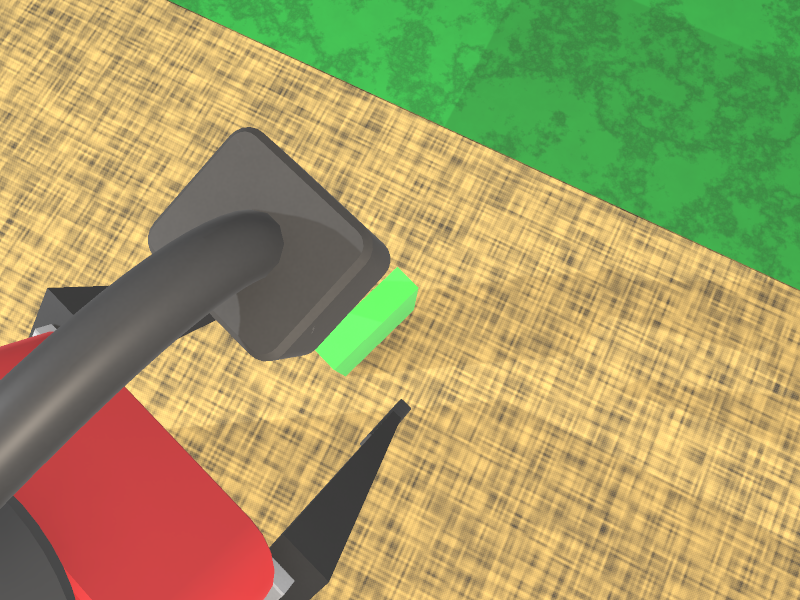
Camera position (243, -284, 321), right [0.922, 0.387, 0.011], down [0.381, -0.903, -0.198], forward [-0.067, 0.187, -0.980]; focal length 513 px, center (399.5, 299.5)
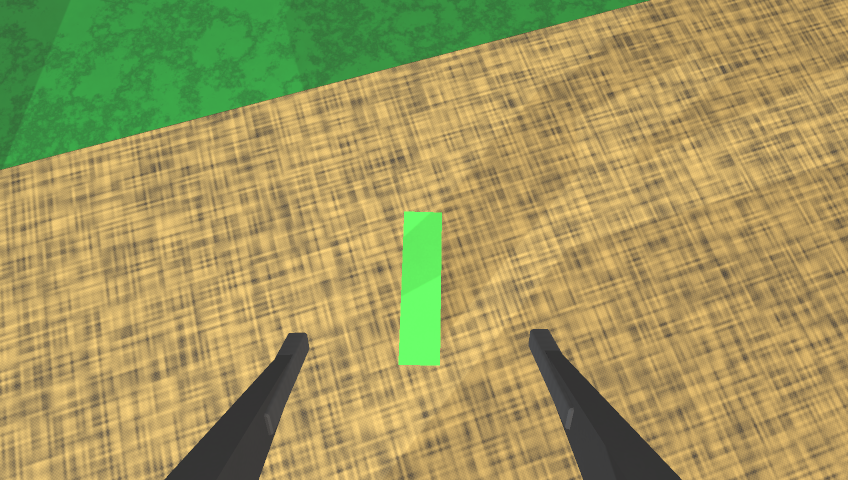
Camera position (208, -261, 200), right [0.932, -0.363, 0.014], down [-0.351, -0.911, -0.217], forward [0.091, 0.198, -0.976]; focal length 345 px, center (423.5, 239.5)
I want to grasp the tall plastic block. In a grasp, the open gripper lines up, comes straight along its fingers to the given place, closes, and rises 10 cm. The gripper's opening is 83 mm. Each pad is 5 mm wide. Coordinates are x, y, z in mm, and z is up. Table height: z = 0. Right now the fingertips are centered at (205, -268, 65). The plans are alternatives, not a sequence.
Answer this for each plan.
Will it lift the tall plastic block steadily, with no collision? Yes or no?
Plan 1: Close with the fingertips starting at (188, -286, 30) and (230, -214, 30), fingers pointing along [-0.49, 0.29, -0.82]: Yes
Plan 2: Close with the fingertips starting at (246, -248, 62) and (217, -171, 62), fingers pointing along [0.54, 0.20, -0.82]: No
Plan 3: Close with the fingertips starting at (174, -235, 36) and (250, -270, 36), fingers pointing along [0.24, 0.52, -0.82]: Yes
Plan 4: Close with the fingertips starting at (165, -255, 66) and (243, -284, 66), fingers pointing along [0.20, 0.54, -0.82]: No
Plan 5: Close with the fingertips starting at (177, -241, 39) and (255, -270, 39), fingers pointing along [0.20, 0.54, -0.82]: Yes
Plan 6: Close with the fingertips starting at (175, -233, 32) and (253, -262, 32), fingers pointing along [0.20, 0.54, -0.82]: Yes
